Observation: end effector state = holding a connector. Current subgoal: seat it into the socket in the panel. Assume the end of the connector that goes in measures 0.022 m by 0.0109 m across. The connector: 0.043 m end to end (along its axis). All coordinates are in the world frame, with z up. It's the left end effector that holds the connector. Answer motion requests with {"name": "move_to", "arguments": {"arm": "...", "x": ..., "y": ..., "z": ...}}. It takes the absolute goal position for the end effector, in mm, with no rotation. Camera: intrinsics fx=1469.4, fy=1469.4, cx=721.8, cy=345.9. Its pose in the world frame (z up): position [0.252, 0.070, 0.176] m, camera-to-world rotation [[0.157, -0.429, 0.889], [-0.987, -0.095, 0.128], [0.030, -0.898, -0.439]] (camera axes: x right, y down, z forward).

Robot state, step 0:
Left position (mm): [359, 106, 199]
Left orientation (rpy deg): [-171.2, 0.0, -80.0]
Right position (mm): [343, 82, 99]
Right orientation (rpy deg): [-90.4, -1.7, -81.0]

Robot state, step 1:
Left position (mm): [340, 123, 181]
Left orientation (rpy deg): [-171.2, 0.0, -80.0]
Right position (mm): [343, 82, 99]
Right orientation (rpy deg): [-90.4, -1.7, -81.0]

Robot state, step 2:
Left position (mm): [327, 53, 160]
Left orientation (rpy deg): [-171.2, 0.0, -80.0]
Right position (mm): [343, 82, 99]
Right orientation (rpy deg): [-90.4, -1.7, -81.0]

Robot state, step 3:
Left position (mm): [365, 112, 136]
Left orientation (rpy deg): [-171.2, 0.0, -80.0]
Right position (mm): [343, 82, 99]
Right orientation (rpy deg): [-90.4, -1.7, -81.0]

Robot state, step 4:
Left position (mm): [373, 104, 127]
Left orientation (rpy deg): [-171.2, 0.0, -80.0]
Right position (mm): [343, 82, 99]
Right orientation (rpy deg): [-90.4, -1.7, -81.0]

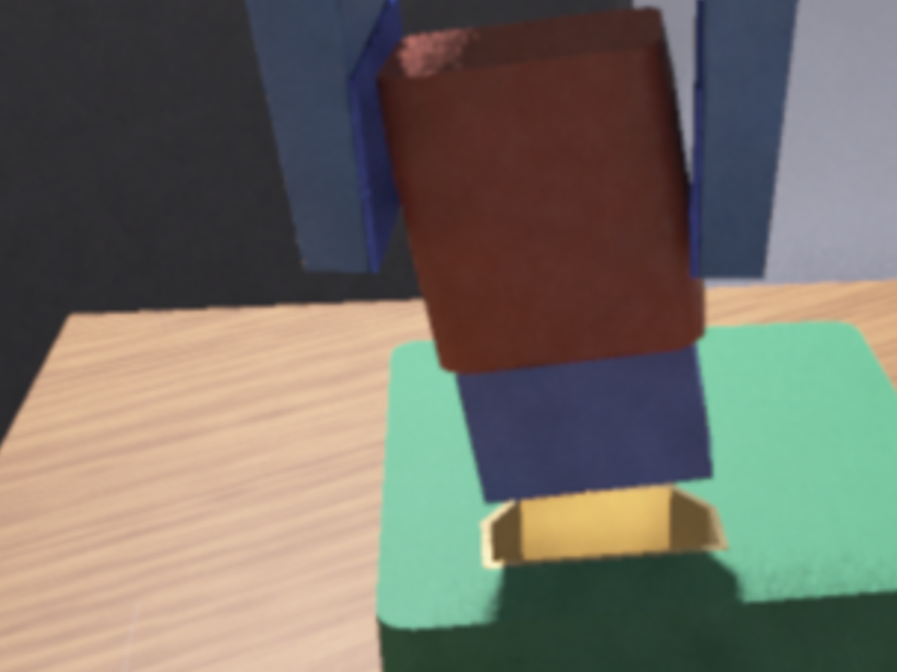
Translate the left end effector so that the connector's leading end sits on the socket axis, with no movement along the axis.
{"name": "move_to", "arguments": {"arm": "left", "x": 375, "y": 105, "z": 127}}

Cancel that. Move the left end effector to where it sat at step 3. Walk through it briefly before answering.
Now at [373, 104, 127]
Move by [-8, 8, 9]
x: 373 - 8 = 365
y: 104 + 8 = 112
z: 127 + 9 = 136
So: {"name": "move_to", "arguments": {"arm": "left", "x": 365, "y": 112, "z": 136}}
